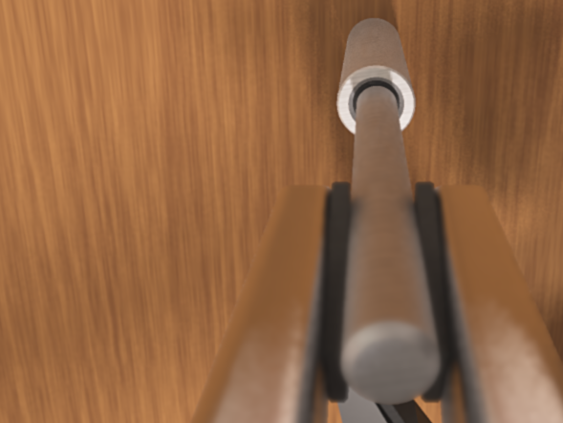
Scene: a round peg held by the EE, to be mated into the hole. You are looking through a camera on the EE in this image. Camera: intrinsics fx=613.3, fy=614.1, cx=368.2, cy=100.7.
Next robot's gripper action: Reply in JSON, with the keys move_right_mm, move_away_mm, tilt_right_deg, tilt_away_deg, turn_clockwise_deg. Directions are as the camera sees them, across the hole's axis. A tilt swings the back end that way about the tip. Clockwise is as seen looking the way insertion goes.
{"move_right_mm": -0.1, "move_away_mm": 0.1, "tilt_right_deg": 0, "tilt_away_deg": 1, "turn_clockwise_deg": 0}
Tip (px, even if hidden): [376, 104]
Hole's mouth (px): [376, 104]
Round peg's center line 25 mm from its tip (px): [379, 148]
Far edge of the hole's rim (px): [377, 126]
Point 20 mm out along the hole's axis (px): [377, 139]
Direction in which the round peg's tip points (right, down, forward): [0.00, -0.28, 0.96]

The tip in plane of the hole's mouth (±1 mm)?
Yes
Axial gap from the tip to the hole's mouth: 0.2 mm
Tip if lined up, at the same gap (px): [376, 104]
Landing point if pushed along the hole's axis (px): [376, 104]
